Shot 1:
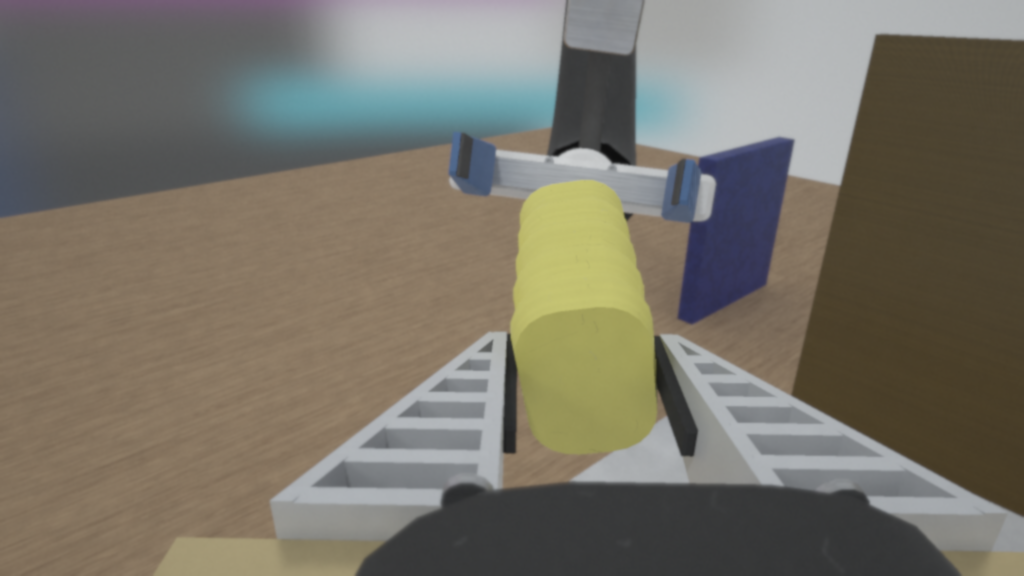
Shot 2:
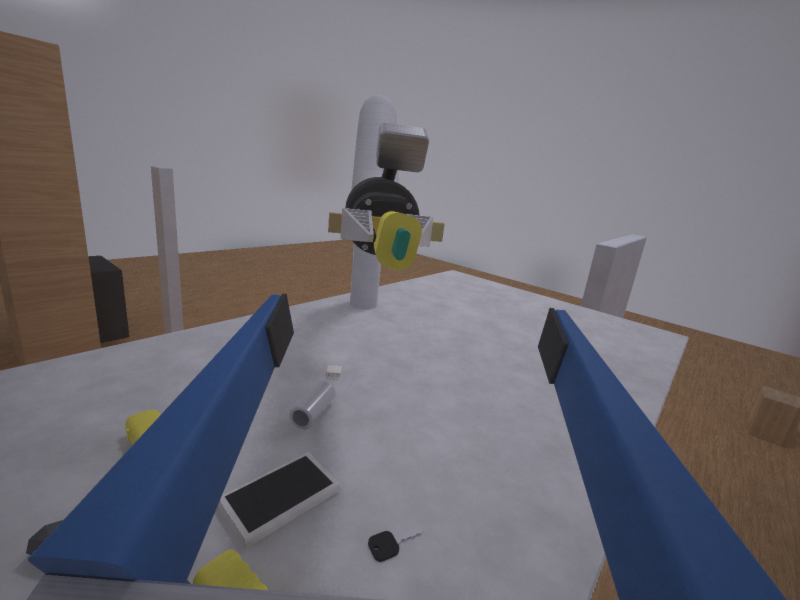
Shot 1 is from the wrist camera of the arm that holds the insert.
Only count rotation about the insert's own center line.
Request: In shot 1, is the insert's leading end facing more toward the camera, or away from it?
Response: Away

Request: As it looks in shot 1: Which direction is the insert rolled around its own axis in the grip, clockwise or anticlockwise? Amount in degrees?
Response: 10.1° anticlockwise
